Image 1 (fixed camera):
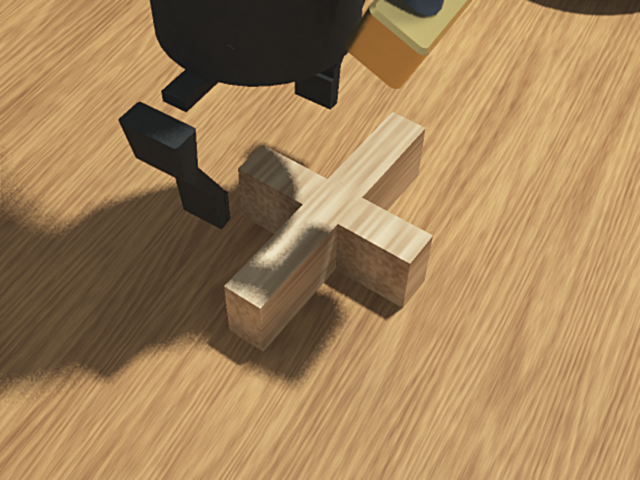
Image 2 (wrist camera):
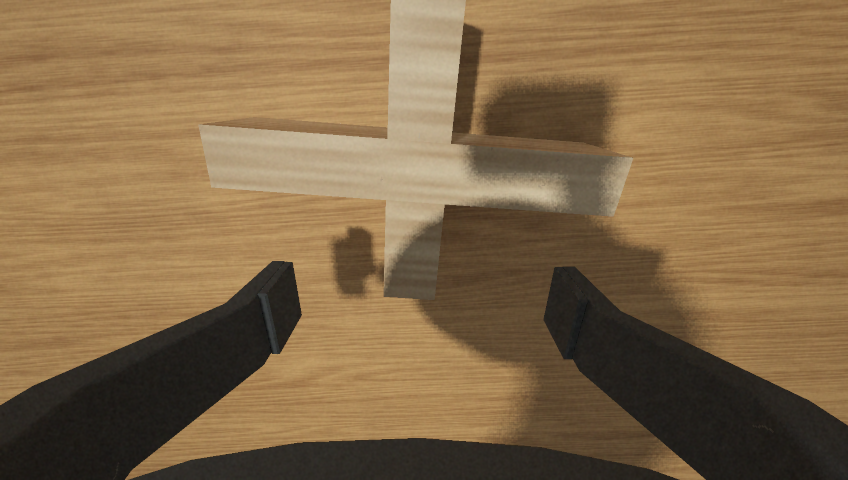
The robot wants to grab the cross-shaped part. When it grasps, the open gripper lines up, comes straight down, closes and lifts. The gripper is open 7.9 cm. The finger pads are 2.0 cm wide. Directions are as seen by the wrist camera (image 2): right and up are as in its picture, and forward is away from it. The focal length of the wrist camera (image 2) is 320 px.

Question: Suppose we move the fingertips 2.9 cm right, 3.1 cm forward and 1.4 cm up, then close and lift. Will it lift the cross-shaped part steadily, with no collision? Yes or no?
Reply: No
